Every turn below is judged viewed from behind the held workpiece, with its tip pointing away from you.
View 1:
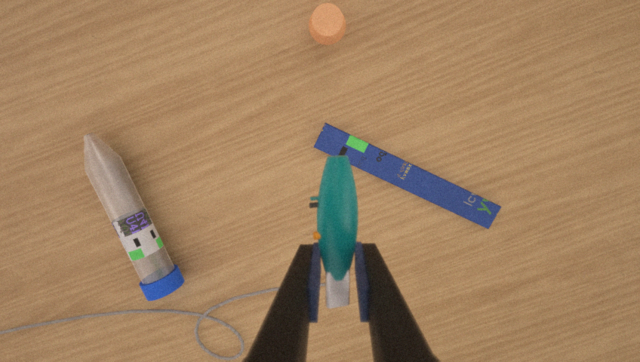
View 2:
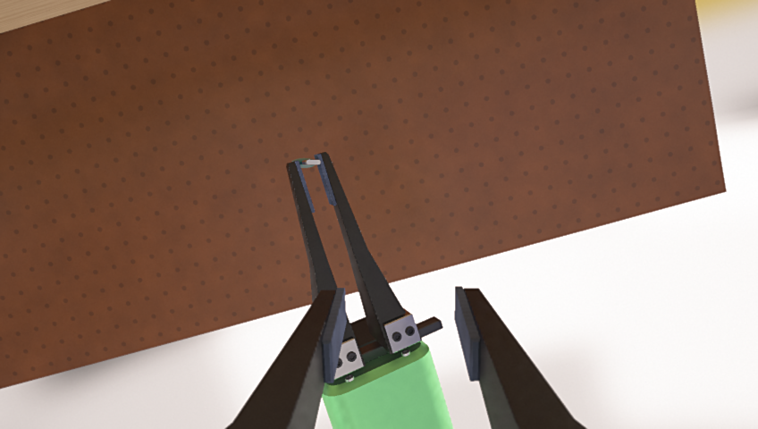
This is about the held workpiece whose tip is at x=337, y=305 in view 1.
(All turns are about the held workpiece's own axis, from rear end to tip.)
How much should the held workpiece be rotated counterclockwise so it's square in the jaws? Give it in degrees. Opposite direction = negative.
-18

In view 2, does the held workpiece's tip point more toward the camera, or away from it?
Toward
